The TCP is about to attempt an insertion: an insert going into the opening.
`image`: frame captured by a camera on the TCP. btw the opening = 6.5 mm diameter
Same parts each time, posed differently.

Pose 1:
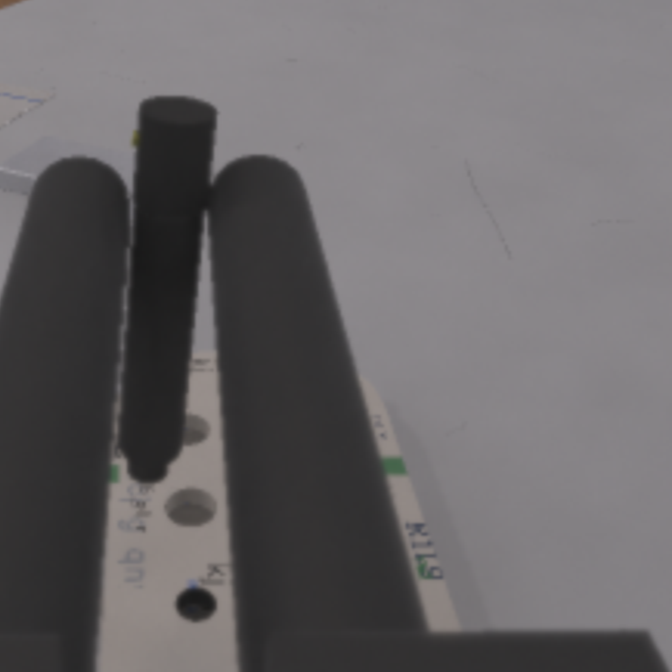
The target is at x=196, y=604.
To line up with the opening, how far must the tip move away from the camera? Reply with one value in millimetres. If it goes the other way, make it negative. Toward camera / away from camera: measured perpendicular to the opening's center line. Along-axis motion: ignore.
-1

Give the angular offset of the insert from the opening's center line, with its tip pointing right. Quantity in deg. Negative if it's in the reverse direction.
-5

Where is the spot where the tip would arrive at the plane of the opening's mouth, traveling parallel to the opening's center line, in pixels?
x=150, y=601

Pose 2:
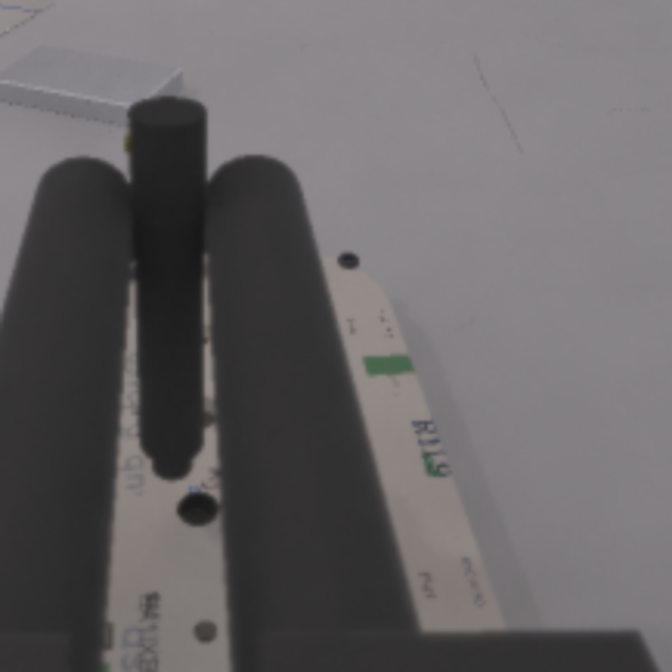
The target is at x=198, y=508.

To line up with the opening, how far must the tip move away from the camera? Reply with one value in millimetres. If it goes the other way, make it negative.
-1

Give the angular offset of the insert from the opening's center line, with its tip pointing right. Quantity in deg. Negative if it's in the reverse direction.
-3

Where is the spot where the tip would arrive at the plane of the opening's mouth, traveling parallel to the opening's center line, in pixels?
x=175, y=507

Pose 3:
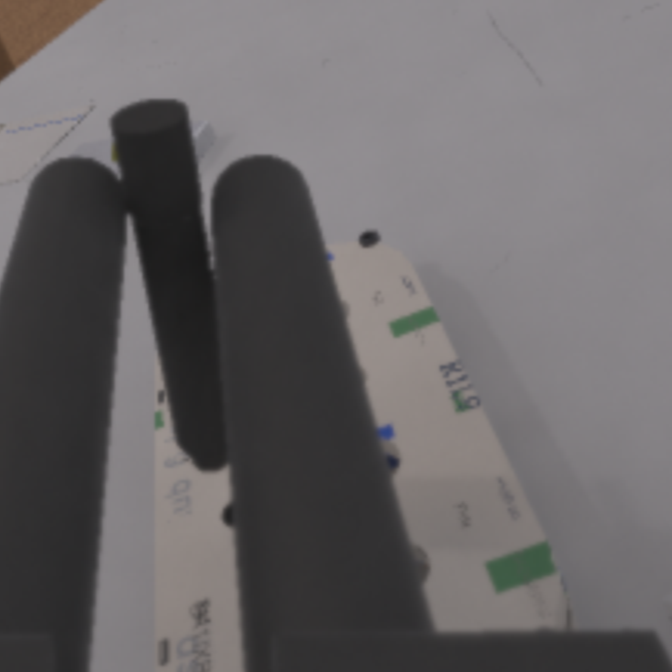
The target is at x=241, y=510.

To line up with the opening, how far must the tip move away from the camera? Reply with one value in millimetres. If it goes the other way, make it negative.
-1

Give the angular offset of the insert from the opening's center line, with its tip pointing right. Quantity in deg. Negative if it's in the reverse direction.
-13

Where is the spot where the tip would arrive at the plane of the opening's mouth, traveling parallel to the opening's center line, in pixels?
x=237, y=506
